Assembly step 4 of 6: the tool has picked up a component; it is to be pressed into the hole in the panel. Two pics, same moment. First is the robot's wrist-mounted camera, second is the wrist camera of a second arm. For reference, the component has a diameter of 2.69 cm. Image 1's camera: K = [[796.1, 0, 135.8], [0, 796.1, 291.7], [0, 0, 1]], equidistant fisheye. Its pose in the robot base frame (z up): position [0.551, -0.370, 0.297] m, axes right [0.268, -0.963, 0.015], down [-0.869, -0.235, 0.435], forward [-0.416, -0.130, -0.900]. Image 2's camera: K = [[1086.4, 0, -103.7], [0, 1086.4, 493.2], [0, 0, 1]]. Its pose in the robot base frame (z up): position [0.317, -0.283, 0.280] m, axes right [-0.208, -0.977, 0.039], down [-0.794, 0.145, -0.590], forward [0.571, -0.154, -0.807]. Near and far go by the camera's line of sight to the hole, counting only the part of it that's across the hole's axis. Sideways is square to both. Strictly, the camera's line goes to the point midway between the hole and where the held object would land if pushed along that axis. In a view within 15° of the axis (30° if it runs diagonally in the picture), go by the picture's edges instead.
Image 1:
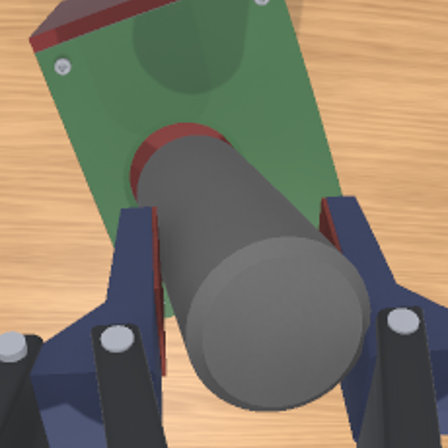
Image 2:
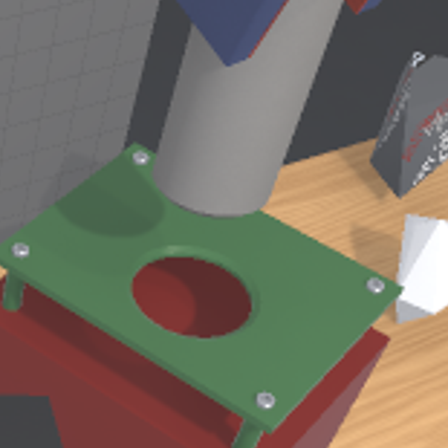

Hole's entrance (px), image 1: (186,178)
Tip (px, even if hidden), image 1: (194,190)
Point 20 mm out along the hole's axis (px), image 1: (192,203)
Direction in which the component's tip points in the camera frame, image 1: [-0.09, -0.37, 0.93]
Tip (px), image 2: (208,189)
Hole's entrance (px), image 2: (193,290)
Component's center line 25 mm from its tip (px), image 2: (241,86)
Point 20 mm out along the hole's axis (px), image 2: (215,226)
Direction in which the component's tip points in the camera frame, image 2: [-0.07, 0.67, 0.74]
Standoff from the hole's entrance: 26.8 mm
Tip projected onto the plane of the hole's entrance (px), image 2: (179,277)
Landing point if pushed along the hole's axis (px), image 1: (185,158)

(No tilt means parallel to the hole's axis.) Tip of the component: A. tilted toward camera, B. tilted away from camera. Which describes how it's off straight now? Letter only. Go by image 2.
A

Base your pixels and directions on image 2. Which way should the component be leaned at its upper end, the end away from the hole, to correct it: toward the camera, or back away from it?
Toward the camera

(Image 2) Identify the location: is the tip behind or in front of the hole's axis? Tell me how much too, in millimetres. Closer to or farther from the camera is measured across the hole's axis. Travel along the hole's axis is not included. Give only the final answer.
Behind, 3.4 mm

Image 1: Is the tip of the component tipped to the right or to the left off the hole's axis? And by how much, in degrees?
Left, 5°

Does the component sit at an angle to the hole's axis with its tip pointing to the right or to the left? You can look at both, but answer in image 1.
Left

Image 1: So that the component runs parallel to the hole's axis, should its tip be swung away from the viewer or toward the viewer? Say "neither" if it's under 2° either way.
Toward
